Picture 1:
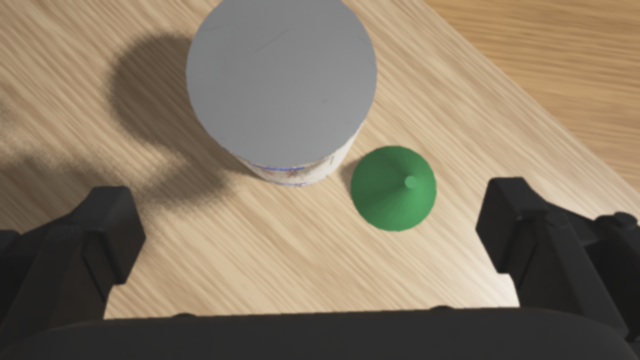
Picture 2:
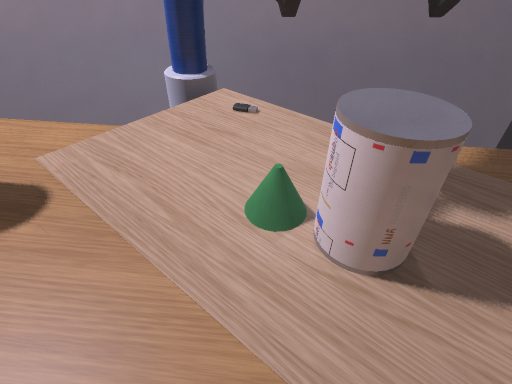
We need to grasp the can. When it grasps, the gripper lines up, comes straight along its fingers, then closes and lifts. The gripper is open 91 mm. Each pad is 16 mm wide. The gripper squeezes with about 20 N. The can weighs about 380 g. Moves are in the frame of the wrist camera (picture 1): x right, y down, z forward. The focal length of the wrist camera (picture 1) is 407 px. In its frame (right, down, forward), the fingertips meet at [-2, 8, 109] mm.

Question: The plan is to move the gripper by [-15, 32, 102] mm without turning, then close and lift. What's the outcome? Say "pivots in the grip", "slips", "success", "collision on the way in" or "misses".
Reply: misses

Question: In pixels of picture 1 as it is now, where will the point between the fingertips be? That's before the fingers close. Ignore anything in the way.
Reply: [287, 257]

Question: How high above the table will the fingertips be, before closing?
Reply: 50 mm

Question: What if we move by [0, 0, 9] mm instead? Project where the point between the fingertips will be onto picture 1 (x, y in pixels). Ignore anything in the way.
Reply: [312, 207]

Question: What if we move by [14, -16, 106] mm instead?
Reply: [342, 164]

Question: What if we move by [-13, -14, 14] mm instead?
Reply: [268, 160]

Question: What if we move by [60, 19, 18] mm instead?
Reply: [505, 266]
